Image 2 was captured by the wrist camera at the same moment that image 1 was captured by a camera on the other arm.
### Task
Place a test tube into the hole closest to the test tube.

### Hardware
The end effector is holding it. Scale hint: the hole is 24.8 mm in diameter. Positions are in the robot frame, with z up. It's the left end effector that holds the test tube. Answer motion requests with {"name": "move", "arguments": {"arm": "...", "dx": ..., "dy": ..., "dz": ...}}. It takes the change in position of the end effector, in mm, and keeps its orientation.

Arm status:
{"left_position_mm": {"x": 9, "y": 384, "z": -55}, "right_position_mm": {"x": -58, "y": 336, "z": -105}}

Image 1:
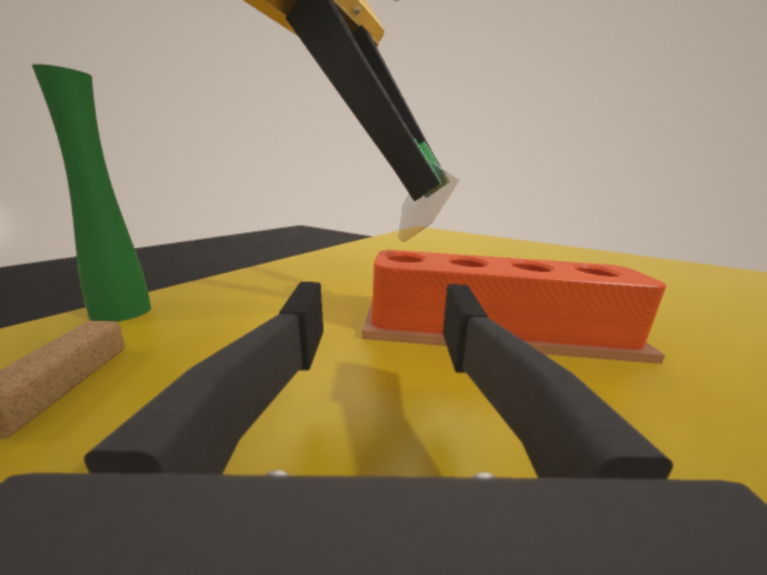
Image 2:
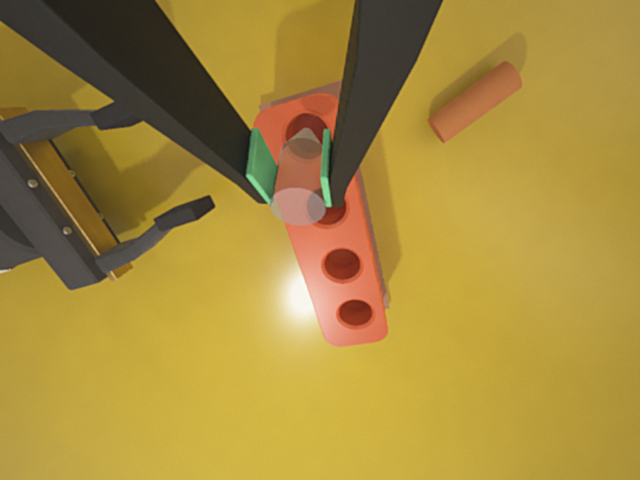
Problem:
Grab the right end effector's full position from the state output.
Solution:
{"x": -58, "y": 336, "z": -105}
